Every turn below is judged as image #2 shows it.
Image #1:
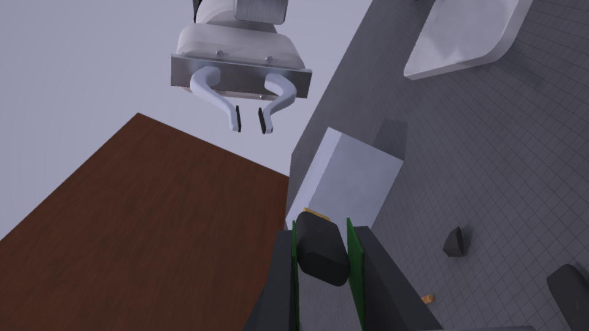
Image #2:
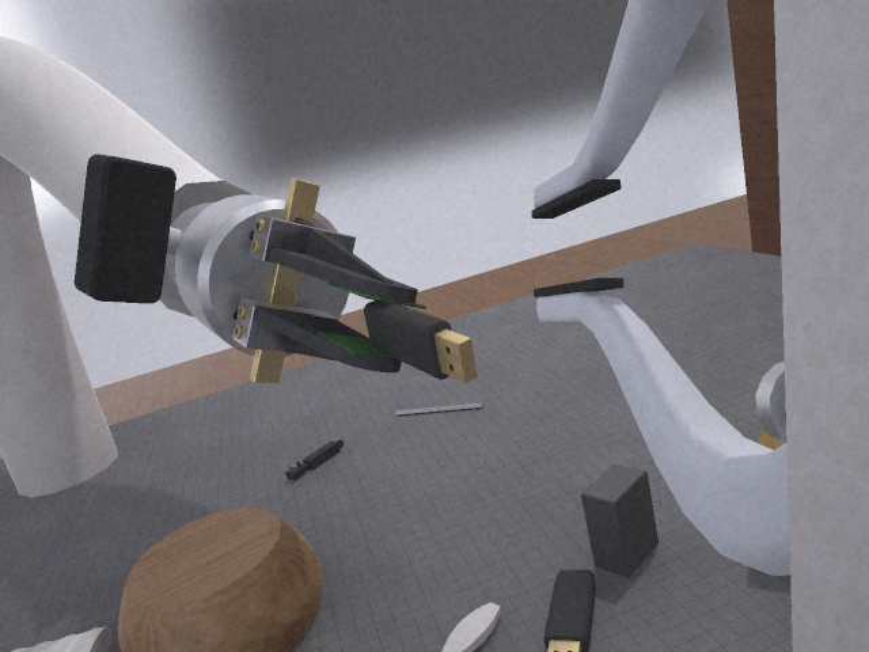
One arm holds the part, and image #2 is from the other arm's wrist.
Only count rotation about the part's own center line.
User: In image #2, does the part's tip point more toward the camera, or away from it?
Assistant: Toward
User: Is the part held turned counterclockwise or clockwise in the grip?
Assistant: Counterclockwise
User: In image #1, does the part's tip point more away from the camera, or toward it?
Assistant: Away
